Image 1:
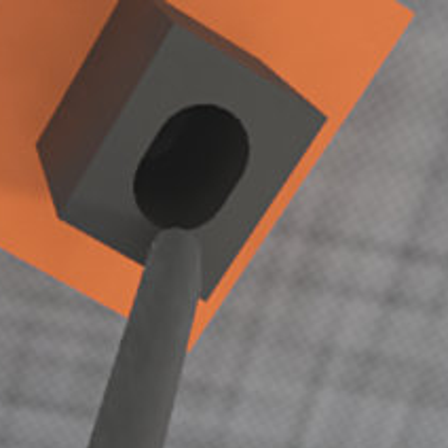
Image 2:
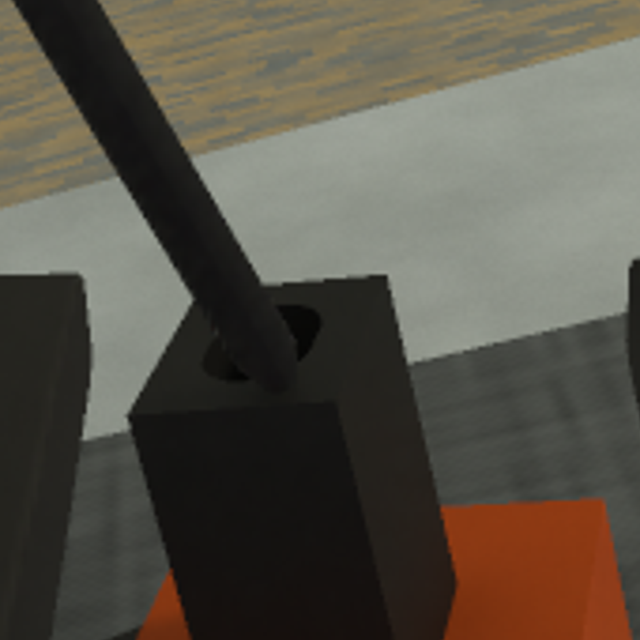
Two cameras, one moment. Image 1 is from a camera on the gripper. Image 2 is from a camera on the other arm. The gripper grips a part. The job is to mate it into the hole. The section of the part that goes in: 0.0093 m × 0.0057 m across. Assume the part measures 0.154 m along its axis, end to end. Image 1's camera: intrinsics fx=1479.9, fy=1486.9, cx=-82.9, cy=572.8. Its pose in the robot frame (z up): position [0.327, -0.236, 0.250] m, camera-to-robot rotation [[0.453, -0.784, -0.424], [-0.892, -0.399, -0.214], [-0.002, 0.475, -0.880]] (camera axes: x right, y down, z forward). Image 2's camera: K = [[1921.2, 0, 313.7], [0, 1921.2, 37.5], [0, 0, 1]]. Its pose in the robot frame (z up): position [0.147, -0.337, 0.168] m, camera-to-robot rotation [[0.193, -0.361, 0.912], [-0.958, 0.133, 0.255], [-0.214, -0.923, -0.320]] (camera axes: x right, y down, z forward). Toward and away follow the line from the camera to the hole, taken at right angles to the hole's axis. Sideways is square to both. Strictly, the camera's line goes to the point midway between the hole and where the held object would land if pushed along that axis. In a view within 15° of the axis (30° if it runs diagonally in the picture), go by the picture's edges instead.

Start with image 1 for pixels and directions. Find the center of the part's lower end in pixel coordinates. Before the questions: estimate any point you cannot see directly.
(180, 253)
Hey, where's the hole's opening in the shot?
(191, 169)
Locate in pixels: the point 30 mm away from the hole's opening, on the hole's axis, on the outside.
(242, 244)
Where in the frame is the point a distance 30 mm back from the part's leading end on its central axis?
(146, 376)
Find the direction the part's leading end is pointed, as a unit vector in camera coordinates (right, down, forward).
[0.25, -0.57, 0.78]
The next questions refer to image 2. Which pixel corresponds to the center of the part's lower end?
(277, 374)
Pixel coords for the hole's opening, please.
(262, 341)
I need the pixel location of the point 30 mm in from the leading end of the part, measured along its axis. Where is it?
(131, 128)
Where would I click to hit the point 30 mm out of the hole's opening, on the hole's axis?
(189, 57)
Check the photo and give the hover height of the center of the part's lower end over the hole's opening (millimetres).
1 mm
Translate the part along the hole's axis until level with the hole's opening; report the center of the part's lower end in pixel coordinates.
(279, 384)
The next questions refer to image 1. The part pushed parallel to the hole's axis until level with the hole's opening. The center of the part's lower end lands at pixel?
(178, 250)
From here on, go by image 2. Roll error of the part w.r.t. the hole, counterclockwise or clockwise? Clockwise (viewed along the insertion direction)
Counterclockwise
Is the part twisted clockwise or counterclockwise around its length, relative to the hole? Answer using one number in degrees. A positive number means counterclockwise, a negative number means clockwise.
36
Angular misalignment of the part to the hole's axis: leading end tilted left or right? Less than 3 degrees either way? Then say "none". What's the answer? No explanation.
Right
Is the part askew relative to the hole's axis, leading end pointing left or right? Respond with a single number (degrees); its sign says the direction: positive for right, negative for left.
13
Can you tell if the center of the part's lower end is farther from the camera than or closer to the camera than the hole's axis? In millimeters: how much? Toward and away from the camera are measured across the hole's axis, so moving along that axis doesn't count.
Closer, 9 mm
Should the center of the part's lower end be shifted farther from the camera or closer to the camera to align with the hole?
Farther
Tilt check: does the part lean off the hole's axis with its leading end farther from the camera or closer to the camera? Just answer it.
Farther
